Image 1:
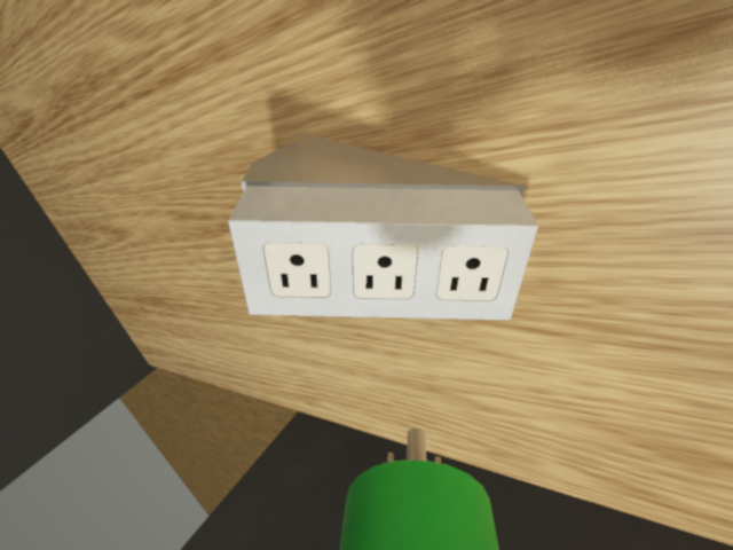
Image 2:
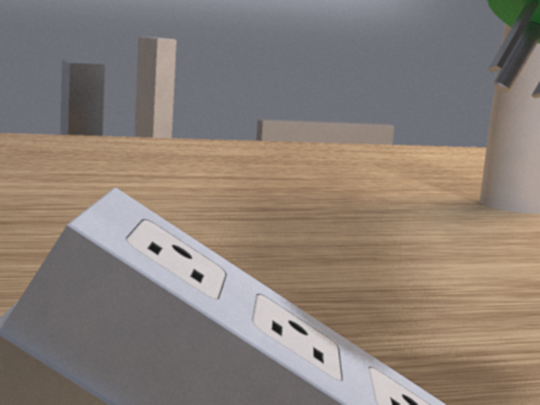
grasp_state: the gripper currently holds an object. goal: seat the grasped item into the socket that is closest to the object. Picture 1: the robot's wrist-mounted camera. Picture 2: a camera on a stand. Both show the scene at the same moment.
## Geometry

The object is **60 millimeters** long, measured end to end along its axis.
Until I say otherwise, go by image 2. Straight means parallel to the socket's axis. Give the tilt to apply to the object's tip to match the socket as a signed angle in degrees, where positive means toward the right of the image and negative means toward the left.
-6°

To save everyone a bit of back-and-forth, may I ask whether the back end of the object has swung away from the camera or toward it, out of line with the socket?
Away

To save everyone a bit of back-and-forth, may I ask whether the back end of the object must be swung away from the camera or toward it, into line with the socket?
Toward

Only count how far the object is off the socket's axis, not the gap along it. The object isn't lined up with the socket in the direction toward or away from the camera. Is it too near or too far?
Too far

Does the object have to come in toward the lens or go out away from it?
in

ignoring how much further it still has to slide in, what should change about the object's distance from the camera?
make it closer

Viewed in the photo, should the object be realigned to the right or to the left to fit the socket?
Left

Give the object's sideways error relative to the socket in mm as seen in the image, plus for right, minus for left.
+6.6 mm
